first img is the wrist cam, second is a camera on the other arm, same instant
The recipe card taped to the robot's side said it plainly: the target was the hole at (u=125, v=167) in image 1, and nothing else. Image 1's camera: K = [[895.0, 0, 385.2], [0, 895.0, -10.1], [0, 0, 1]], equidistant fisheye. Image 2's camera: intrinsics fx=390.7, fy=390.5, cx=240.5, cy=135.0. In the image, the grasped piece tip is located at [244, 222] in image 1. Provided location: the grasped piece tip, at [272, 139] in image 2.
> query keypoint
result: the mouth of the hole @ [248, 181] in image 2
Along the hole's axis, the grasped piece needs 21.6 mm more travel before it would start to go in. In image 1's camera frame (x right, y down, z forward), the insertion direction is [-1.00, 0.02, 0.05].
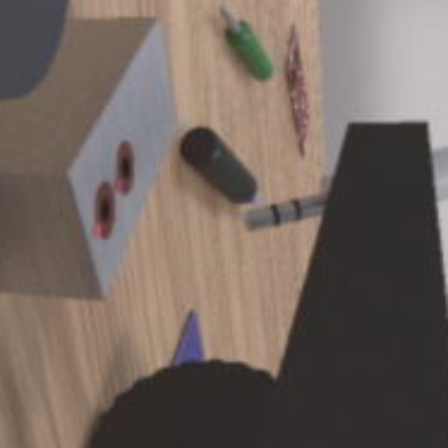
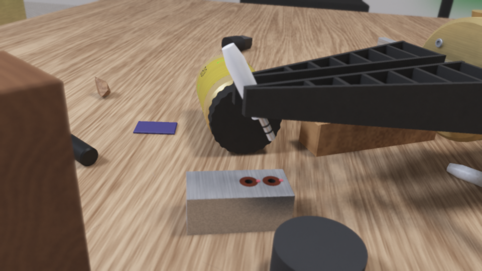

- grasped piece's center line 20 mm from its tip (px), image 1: [365, 193]
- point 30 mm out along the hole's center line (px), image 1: [305, 170]
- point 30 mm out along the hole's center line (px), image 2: [252, 125]
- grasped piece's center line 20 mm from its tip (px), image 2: [255, 103]
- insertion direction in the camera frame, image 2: [-0.06, 0.90, 0.43]
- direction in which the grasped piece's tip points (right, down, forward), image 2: [0.42, 0.82, 0.38]
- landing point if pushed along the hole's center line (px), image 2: [268, 178]
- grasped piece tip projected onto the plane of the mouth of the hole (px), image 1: [109, 217]
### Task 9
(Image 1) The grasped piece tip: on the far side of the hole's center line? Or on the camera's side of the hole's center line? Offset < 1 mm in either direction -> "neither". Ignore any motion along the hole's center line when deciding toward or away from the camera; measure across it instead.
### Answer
camera's side
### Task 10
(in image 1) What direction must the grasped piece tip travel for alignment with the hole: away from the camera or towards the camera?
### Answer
away
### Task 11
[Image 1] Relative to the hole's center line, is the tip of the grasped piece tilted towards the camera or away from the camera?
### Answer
towards
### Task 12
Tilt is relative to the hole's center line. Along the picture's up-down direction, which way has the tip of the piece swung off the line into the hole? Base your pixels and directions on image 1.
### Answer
Downward
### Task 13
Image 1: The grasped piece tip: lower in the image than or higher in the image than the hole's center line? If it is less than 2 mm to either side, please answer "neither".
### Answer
lower
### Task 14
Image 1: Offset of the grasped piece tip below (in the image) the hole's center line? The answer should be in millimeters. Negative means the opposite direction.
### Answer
8.1
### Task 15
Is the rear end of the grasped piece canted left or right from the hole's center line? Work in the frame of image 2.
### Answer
left
